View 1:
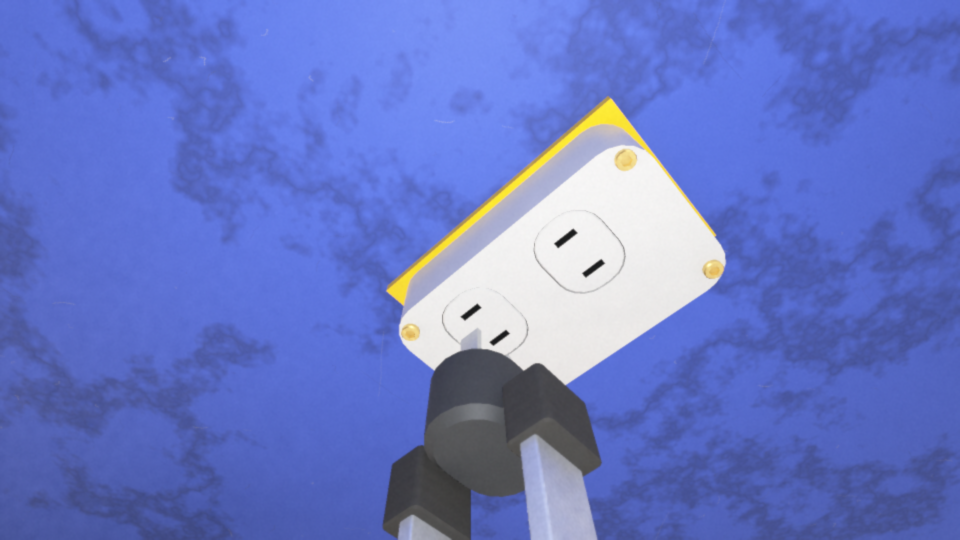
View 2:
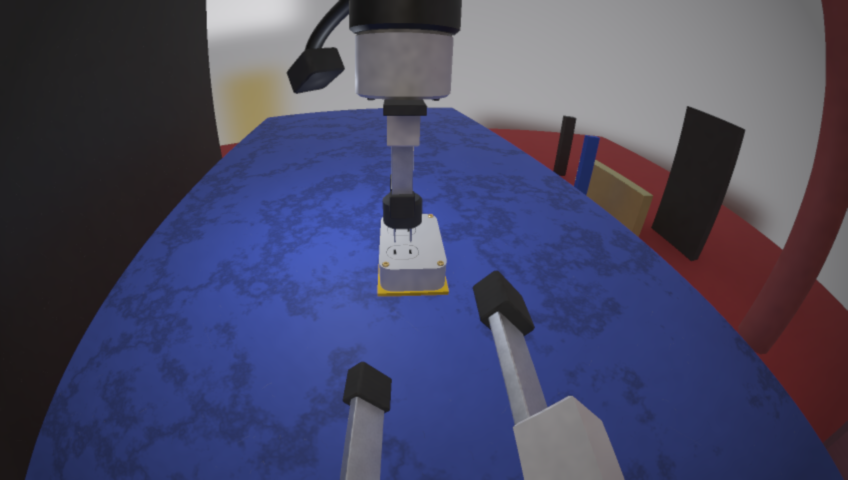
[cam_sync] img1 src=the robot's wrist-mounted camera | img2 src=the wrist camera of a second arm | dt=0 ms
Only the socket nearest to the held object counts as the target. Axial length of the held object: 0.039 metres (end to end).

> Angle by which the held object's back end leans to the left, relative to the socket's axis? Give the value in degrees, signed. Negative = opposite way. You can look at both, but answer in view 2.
0
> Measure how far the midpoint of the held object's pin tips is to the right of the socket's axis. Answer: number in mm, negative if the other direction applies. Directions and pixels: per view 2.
0.0
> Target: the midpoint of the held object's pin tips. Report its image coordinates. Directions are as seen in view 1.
(486, 348)
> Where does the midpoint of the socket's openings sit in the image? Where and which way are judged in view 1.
(485, 325)
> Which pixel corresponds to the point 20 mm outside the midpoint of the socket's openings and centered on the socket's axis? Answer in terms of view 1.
(487, 368)
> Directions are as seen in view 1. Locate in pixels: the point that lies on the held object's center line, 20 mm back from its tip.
(487, 398)
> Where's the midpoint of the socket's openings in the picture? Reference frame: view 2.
(402, 251)
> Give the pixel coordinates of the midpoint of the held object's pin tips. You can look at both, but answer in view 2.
(402, 240)
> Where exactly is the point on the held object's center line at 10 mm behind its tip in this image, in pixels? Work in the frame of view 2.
(402, 229)
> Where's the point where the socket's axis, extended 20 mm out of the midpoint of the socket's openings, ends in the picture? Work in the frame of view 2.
(402, 231)
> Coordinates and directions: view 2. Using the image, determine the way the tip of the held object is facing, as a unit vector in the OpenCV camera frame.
[-0.03, 0.83, 0.55]
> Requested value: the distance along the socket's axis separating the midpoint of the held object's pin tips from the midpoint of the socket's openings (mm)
11.1 mm
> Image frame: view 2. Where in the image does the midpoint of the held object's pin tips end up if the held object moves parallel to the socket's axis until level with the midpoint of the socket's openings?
(402, 251)
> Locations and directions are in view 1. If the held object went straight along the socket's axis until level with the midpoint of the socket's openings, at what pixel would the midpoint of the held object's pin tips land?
(485, 325)
